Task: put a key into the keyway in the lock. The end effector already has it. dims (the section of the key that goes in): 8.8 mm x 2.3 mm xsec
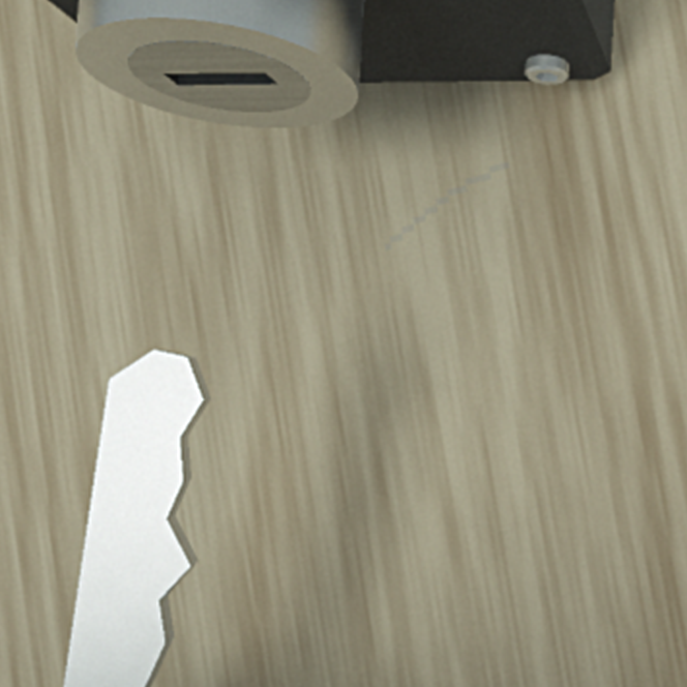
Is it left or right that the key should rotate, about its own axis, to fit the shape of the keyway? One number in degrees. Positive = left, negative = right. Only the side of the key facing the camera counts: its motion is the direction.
10
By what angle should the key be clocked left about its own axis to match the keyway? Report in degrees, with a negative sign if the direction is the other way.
10
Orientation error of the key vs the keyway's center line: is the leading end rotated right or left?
right
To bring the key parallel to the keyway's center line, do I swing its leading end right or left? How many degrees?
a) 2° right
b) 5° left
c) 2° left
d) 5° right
b
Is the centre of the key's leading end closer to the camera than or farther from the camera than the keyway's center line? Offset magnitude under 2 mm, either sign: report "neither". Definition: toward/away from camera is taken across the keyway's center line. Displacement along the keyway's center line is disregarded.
closer
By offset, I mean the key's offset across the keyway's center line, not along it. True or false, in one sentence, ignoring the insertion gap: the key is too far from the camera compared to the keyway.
False, it is not too far from the camera.
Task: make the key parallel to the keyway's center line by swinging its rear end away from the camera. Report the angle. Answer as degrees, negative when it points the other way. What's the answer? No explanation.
-14
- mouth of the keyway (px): (220, 78)
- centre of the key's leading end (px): (175, 354)
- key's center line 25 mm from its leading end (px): (128, 649)
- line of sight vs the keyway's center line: 70°
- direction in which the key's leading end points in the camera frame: [0.21, -0.96, -0.17]
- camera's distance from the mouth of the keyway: 12.2 cm
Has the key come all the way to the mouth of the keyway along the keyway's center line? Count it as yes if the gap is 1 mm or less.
no
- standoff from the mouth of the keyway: 24 mm
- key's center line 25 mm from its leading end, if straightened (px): (153, 665)
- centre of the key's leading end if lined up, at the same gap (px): (201, 364)
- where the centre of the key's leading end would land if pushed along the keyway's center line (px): (195, 58)
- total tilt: 15°
